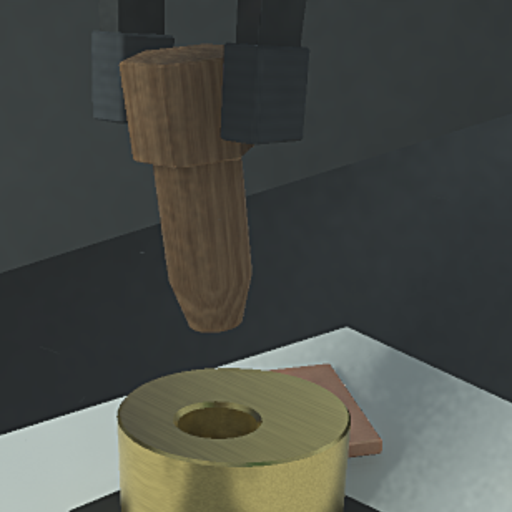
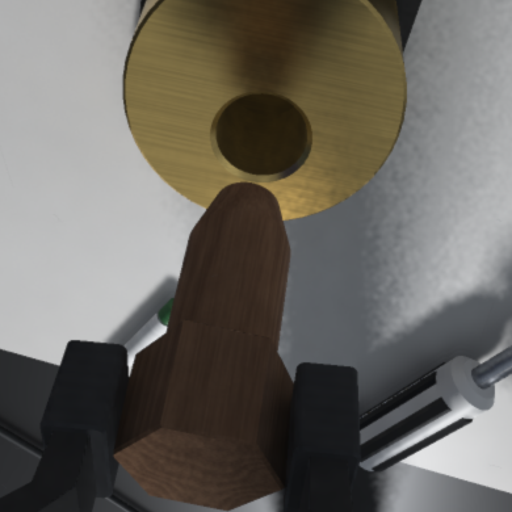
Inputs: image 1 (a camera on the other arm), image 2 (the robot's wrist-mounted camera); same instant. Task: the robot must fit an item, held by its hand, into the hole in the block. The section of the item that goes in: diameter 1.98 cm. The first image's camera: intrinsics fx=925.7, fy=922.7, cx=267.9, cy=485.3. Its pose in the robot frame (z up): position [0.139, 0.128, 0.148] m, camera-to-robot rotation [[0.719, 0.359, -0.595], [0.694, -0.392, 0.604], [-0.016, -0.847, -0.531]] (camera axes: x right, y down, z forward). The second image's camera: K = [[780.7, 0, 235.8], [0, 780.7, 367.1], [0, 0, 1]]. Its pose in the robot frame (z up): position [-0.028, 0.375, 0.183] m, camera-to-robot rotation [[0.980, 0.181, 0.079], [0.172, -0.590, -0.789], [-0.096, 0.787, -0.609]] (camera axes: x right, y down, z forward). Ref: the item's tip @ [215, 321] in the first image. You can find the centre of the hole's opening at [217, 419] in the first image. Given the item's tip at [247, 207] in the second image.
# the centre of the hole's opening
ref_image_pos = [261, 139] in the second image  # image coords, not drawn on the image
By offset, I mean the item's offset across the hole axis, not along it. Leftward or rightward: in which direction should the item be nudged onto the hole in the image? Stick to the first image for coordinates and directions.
Rightward

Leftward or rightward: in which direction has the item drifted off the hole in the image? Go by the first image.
Leftward

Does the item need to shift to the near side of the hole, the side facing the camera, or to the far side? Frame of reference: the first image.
near

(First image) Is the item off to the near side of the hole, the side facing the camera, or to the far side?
far

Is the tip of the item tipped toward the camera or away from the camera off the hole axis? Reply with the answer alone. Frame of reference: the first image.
Away

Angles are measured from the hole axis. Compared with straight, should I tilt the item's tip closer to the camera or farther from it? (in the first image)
Closer to the camera.
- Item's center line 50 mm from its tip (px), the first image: [191, 104]
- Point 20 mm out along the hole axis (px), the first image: [218, 345]
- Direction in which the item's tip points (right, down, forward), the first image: [0.08, 0.84, 0.54]
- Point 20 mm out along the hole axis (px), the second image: [255, 192]
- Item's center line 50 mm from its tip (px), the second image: [207, 418]
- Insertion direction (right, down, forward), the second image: [0.08, -0.74, 0.67]
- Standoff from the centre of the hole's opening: 25.7 mm
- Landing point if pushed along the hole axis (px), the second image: [255, 137]
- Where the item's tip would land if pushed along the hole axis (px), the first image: [214, 417]
